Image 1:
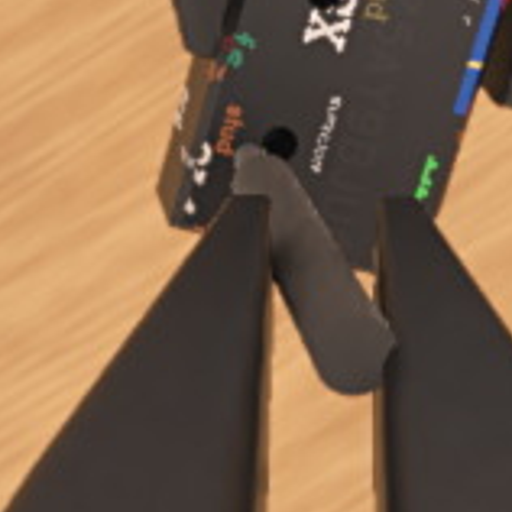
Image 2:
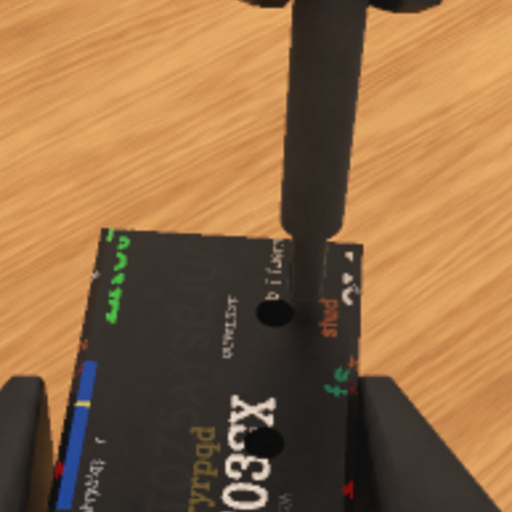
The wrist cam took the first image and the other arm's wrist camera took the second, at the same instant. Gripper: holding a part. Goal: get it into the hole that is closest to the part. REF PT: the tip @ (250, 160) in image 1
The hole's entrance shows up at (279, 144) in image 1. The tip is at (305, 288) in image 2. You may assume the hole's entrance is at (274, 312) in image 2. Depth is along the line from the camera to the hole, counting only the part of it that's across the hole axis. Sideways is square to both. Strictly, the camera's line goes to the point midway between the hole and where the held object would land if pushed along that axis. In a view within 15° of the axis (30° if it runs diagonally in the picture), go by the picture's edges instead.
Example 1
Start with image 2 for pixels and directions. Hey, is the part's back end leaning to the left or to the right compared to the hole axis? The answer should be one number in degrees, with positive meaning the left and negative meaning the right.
-1
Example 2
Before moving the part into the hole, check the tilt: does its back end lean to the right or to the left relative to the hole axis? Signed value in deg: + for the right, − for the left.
1
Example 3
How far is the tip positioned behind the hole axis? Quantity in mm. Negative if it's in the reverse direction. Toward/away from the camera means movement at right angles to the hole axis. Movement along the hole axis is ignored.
2.0
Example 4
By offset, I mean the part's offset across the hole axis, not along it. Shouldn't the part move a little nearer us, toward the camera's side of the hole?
Yes
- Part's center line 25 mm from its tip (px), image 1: (287, 229)
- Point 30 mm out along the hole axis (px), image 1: (334, 226)
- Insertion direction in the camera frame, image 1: [-0.20, -0.31, 0.93]
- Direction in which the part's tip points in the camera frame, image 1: [-0.19, -0.31, 0.93]
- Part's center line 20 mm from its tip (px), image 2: (318, 136)
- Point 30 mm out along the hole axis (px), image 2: (286, 74)
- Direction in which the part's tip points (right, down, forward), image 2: [0.00, 0.61, 0.79]
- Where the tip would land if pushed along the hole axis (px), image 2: (304, 299)
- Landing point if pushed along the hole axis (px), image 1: (247, 156)
